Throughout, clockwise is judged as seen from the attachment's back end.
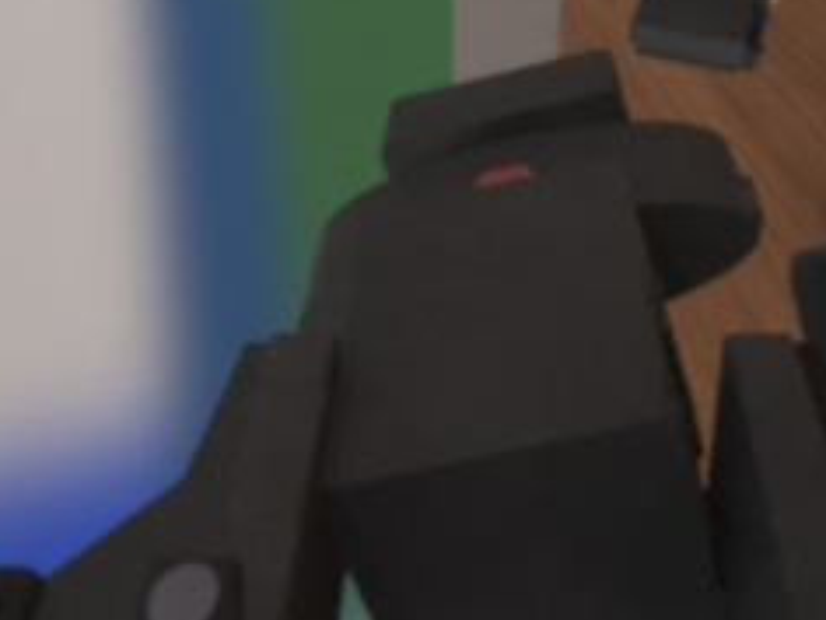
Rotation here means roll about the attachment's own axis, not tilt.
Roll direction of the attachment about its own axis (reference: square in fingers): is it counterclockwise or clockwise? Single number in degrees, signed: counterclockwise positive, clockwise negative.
15.8
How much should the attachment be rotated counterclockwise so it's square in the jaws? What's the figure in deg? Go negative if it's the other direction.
-15.8
